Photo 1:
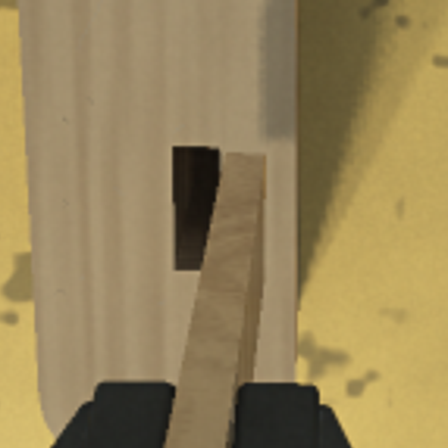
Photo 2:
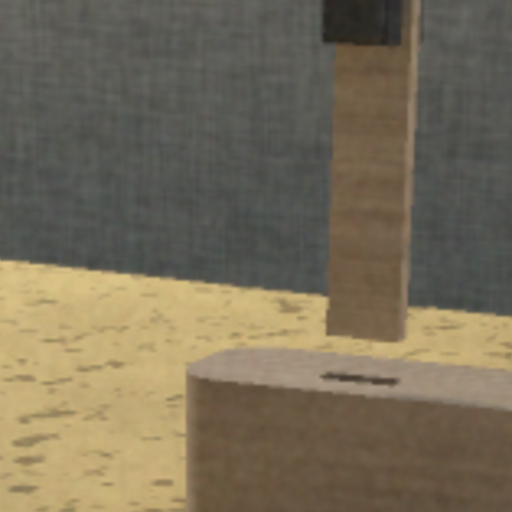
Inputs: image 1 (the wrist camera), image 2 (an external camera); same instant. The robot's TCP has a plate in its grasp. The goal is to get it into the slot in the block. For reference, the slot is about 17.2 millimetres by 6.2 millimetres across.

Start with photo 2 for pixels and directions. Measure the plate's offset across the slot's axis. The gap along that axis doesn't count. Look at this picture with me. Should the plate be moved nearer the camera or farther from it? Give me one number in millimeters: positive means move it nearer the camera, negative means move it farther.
-7.6 mm
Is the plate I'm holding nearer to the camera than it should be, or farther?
It's nearer than it should be.
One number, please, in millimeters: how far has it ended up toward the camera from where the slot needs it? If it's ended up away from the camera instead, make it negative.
+7.6 mm
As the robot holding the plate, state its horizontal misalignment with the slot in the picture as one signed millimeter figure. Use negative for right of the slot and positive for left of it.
-1.1 mm
